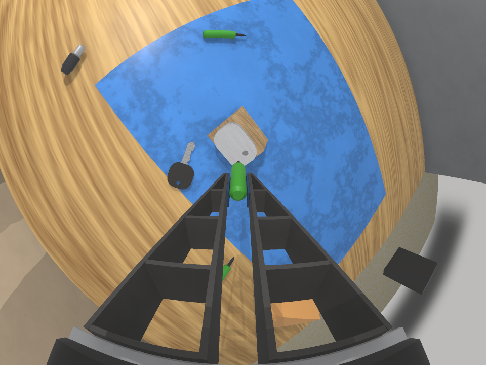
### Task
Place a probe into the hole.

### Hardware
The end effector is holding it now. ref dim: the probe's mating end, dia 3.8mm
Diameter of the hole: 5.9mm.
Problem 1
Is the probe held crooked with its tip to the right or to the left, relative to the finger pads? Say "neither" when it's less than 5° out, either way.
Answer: neither
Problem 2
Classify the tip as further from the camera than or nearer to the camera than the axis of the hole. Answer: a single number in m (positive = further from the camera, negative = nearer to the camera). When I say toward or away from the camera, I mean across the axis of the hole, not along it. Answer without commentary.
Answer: -0.0083
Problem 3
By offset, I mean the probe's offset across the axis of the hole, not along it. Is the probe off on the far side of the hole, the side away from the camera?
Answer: No
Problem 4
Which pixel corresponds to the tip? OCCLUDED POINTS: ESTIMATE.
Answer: x=238, y=160
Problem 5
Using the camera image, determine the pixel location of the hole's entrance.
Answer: x=245, y=153
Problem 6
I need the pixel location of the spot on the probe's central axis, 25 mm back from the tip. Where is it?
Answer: x=238, y=173
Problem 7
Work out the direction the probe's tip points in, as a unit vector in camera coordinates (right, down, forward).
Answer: [-0.02, -0.46, 0.89]
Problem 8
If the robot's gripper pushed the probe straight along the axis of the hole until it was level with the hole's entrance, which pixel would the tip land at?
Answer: x=238, y=145
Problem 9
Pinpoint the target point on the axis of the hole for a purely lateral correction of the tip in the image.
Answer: x=246, y=169
